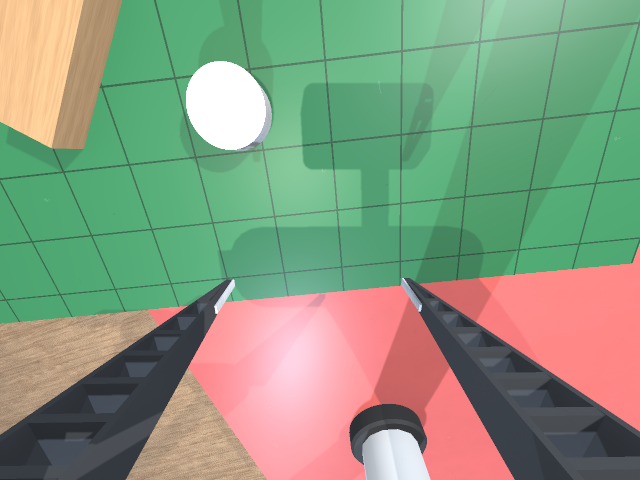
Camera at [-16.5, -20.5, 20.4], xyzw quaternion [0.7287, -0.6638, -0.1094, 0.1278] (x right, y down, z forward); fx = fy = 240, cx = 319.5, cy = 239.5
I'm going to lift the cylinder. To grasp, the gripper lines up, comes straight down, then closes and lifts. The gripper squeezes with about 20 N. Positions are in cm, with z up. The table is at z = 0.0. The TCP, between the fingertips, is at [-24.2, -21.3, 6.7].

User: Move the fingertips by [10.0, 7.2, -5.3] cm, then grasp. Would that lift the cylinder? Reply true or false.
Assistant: true

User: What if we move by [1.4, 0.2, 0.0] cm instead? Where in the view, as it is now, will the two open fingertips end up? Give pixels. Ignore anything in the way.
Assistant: [230, 262] and [402, 261]

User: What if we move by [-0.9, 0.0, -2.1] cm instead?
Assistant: [244, 278] and [390, 277]

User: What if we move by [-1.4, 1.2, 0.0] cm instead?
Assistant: [217, 299] and [379, 297]

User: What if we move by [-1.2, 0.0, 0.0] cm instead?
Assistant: [235, 299] and [397, 297]

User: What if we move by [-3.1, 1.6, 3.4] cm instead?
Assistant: [187, 361] and [381, 358]

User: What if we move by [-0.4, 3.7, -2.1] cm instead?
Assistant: [193, 268] and [341, 267]

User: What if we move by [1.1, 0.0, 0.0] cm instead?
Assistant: [234, 267] and [405, 265]
